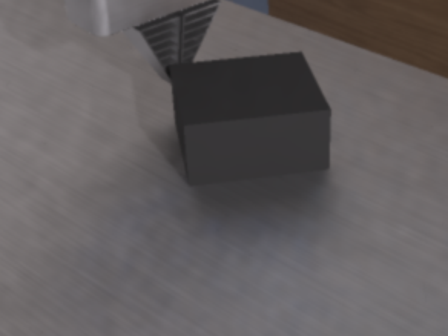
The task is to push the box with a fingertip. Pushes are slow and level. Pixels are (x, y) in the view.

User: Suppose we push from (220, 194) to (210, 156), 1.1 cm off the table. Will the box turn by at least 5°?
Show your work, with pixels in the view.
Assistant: In the view, it goes mostly up.
The center of mass is at (247, 115). Projected to the push's height, it's at (248, 129).
The push's line passes left of the center of mass.
Pushing up, left of the center of mass, turns it clockwise.
Answer: Yes.
